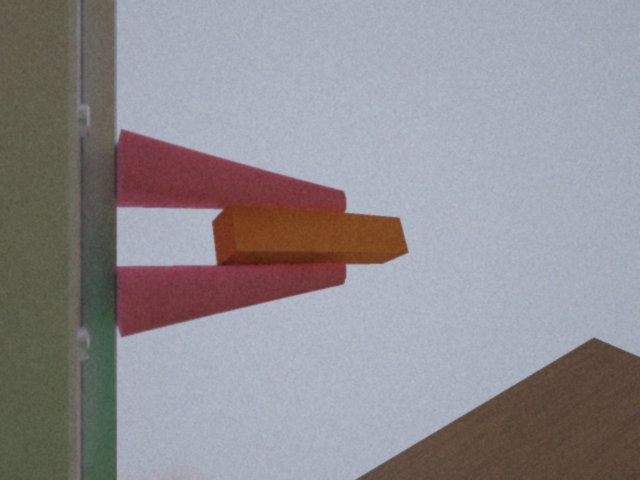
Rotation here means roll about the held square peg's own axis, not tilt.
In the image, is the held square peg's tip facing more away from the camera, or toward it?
away

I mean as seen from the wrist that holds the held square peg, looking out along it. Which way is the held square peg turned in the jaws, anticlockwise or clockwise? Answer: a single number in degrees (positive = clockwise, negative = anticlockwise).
-19.6

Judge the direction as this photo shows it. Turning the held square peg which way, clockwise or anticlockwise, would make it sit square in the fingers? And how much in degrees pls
clockwise, 19.6 degrees
